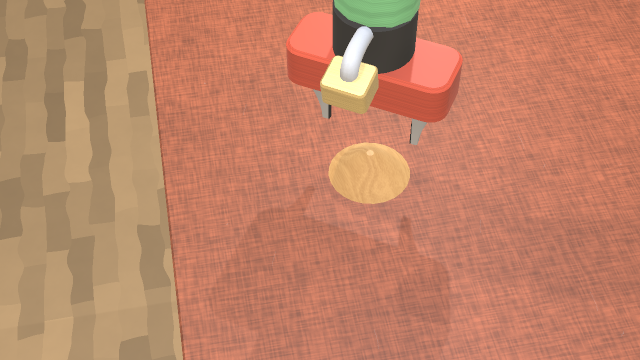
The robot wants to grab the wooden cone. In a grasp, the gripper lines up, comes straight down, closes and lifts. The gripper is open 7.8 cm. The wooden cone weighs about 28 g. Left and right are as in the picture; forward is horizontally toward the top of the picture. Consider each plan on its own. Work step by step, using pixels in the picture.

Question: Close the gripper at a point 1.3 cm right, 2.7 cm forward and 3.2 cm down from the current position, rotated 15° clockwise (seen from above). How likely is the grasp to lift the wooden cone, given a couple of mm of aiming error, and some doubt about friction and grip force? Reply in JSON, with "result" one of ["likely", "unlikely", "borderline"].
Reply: Open fingertips: [348, 115] and [415, 151]
Their height above the table: 1.8 cm
Way in: clear.
Between the pads: nothing. They close 1.3 cm short of it.
Answer: {"result": "unlikely"}

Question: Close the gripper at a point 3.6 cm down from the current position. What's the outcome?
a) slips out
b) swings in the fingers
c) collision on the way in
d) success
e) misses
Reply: Open fingertips: [330, 144] and [407, 168]
Their height above the table: 1.4 cm
Way in: clear.
The fingers overlap it by 1.2 cm from their tips.
They meet a corner or a slope.
That's too steep for friction to hold.
Answer: a
